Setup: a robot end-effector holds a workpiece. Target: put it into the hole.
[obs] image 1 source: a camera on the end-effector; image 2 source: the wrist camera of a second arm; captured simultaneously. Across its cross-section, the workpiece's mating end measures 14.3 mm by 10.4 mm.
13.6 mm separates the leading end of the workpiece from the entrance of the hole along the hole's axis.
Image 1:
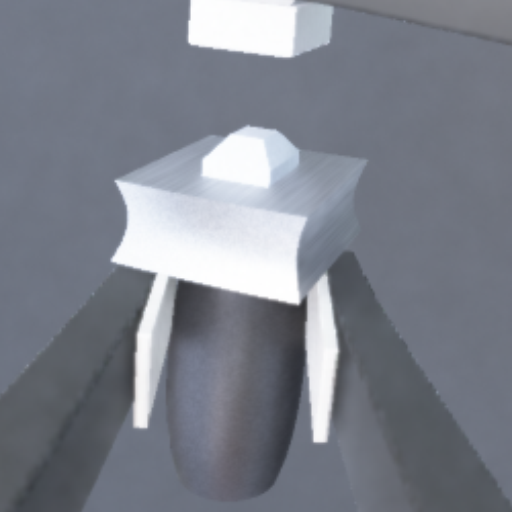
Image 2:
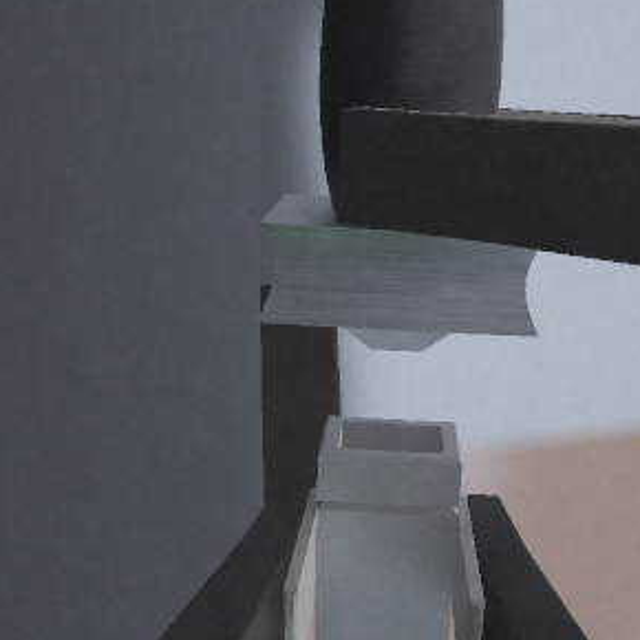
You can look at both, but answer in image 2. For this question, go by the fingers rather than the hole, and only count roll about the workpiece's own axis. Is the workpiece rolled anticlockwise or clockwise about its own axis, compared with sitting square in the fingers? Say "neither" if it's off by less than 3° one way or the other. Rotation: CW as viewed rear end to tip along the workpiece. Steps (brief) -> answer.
Across its tip, its midline runs from [371, 344] to [421, 346]
Square in the fingers, that would run from [373, 342] to [420, 349]
So it's rolled about 19° anticlockwise
Final answer: anticlockwise

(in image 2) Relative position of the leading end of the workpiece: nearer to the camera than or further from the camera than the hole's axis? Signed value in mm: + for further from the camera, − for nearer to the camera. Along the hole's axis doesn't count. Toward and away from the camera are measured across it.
0.0

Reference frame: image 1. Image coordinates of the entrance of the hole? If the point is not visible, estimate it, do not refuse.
[262, 44]

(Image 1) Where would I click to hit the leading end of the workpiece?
[254, 132]

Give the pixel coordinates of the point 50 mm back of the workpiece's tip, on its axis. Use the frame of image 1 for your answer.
[231, 417]

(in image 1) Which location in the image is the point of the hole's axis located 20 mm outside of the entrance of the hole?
[251, 172]

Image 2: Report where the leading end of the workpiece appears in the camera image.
[396, 345]

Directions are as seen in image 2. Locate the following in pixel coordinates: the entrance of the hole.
[391, 437]

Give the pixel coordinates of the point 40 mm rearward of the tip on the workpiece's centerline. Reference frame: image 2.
[411, 53]

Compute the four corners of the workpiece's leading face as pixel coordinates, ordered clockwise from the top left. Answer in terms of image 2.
[371, 339], [421, 342], [421, 352], [370, 349]

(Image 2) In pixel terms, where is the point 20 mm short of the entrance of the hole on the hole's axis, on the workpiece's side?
[398, 300]

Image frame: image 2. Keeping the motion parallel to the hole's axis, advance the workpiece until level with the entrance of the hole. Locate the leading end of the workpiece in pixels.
[391, 437]

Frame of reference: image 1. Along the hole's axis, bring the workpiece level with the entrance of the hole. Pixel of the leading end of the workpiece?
[262, 44]

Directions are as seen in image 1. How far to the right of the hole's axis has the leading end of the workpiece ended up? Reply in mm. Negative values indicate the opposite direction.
0.0

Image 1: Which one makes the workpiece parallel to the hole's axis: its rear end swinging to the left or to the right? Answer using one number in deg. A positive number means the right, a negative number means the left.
0
